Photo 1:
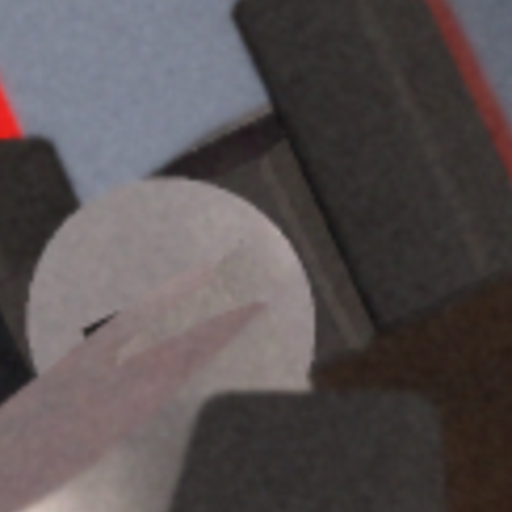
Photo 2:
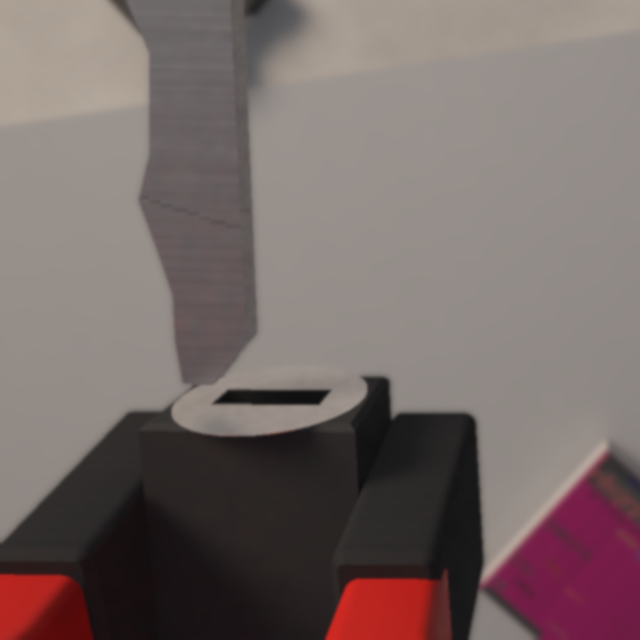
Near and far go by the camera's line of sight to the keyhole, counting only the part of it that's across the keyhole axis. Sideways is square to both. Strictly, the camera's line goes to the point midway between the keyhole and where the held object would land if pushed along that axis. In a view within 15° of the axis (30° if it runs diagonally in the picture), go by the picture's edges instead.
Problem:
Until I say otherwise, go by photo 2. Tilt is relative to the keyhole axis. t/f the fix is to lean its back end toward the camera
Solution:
false

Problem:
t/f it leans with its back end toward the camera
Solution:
true

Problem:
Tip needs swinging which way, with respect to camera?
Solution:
Toward the camera.

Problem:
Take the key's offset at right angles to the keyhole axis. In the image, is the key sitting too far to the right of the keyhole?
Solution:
No

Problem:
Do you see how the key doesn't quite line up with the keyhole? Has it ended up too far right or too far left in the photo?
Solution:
It's ended up too far left.
